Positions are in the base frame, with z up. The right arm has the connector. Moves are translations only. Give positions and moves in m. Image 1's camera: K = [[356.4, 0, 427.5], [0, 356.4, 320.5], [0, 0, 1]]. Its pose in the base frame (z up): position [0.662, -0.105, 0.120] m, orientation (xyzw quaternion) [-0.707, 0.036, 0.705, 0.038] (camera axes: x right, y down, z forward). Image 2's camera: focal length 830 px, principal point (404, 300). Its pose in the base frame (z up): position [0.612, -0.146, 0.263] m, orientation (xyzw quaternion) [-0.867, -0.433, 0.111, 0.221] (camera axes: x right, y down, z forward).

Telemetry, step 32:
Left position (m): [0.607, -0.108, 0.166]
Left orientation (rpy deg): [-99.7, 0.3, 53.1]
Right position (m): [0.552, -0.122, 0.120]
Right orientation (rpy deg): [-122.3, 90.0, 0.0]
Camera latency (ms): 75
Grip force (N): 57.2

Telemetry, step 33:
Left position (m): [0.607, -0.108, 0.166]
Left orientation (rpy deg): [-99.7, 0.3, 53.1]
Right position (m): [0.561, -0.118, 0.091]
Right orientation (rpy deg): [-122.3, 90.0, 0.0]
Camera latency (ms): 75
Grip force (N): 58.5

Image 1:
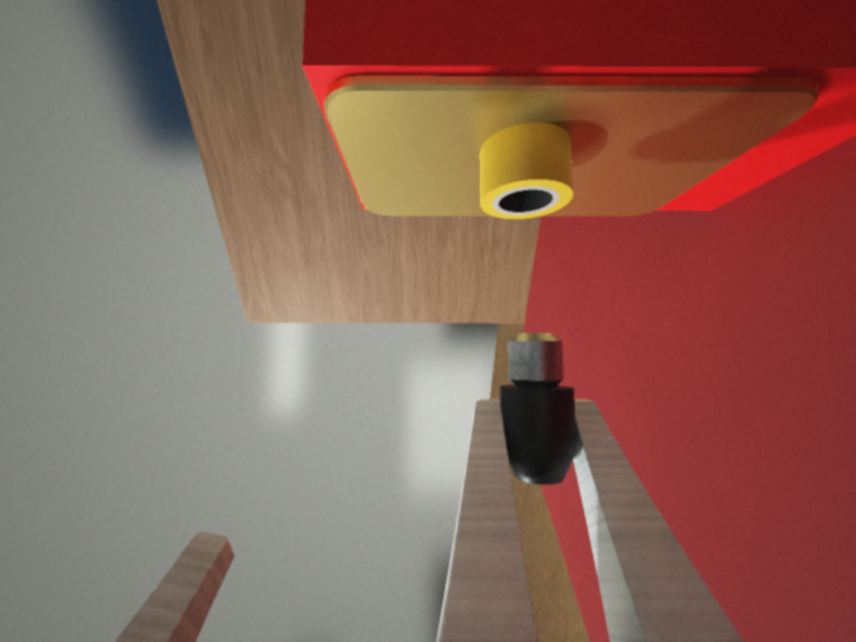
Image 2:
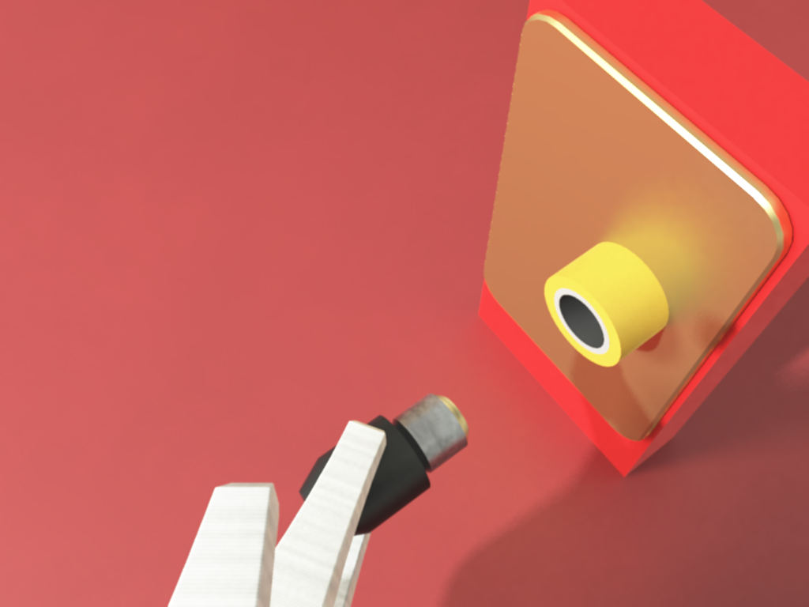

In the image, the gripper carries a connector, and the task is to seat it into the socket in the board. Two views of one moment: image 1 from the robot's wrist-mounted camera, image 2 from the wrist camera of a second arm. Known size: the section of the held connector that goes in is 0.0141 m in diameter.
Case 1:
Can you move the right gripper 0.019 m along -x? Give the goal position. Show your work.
Now at [0.561, -0.118, 0.091]
Move by [-0.019, 0.000, 0.000]
x: 0.561 - 0.019 = 0.542
y: -0.118 + 0.000 = -0.118
z: 0.091 + 0.000 = 0.091
=> [0.542, -0.118, 0.091]

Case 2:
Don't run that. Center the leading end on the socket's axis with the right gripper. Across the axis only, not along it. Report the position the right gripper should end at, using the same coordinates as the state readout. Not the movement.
[0.561, -0.118, 0.092]

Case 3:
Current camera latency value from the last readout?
75 ms
